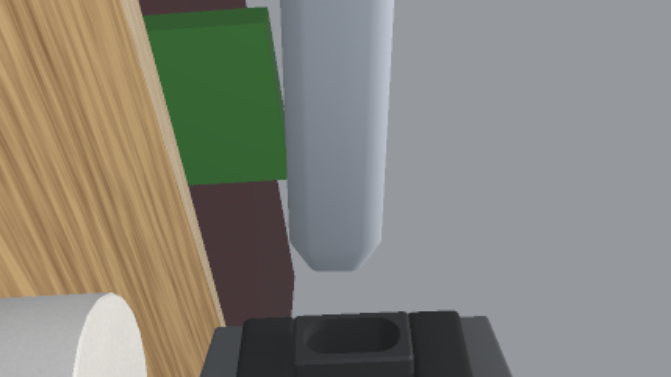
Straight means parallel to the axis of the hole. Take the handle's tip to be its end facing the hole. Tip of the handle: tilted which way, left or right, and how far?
3° to the left
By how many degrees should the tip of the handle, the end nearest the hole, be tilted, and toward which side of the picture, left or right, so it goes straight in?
3° to the right
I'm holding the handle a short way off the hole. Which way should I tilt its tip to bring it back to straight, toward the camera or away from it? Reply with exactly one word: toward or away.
toward
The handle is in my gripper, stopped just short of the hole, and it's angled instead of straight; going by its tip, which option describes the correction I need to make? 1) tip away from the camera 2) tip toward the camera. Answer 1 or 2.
2
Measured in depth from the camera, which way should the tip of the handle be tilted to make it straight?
Toward the camera
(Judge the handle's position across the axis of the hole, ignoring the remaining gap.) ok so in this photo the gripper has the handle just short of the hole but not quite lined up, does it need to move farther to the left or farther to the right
farther to the right
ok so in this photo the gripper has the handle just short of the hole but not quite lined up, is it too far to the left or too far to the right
too far to the left
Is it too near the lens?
No
